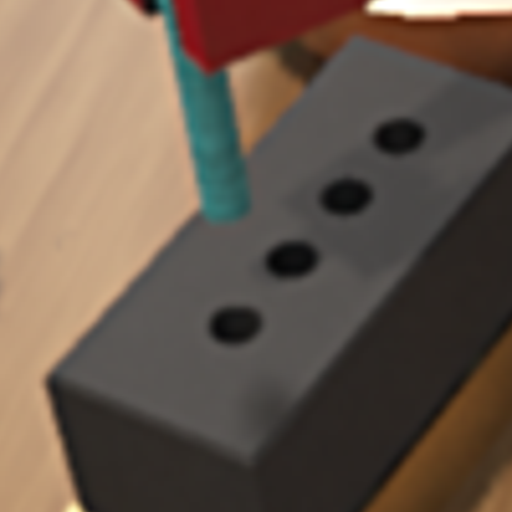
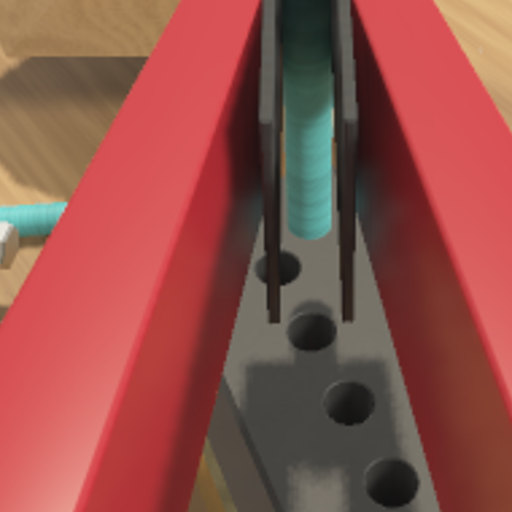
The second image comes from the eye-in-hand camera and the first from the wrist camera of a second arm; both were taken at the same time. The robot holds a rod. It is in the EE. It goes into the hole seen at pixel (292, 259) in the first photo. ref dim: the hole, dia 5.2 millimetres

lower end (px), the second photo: (309, 222)
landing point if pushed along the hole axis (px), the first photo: (241, 287)
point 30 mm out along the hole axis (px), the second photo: (308, 128)
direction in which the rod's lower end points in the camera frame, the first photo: [0.06, 0.59, 0.80]
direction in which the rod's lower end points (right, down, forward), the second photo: [0.00, 0.81, 0.59]
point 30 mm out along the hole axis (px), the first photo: (251, 15)
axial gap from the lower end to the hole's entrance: 10.8 mm
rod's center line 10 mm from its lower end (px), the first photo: (211, 124)
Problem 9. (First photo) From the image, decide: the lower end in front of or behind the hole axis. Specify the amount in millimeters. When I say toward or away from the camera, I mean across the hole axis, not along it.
in front, 2.7 mm
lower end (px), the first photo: (226, 205)
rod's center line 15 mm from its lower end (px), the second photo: (308, 119)
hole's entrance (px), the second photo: (311, 331)
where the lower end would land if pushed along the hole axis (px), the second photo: (310, 288)
